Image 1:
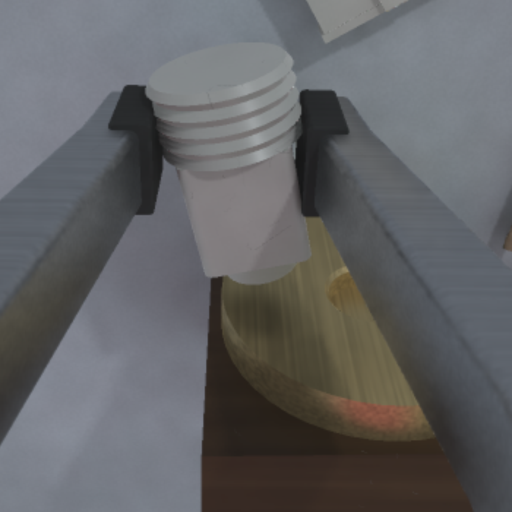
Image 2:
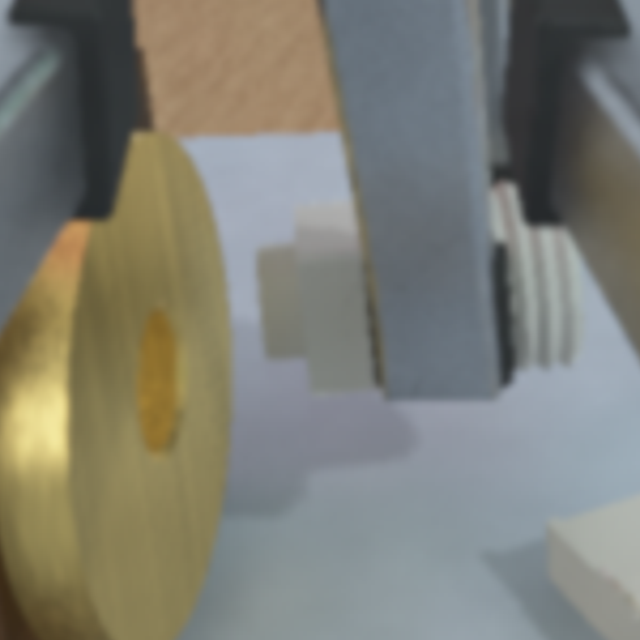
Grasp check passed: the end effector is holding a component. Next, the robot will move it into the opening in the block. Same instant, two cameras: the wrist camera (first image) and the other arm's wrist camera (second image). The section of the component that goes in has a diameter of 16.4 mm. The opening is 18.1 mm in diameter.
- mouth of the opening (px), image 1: [371, 291]
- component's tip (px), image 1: [261, 261]
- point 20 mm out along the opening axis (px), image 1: [382, 212]
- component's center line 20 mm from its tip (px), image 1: [243, 178]
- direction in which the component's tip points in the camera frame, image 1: [0.18, 0.88, 0.44]
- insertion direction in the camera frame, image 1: [-0.05, 0.89, 0.44]
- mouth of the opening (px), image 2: [163, 380]
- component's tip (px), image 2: [261, 303]
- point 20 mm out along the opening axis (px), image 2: [317, 378]
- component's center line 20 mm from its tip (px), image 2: [402, 288]
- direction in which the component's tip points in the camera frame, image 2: [-0.99, 0.10, -0.07]
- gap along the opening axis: 7.2 mm
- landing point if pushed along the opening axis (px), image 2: [212, 304]
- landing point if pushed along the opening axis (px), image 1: [260, 288]

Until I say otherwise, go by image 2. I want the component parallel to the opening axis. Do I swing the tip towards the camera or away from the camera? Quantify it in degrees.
12° away

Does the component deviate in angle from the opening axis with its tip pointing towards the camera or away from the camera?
towards

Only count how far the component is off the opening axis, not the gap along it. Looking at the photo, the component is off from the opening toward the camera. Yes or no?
No

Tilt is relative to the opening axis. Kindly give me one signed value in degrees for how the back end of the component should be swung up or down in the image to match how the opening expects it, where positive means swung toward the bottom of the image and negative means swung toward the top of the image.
+5°

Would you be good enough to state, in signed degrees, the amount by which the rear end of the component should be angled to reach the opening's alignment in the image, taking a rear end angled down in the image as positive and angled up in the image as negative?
+5°

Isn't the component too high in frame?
Yes

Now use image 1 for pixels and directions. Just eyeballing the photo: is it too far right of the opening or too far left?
It's too far left.

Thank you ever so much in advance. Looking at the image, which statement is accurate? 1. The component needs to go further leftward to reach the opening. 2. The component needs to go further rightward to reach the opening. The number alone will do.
2

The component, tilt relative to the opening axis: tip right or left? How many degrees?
13° right

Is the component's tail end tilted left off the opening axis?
yes

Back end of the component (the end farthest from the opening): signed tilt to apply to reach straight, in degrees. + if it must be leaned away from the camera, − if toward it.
2°

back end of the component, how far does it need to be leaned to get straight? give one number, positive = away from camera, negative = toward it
+2°
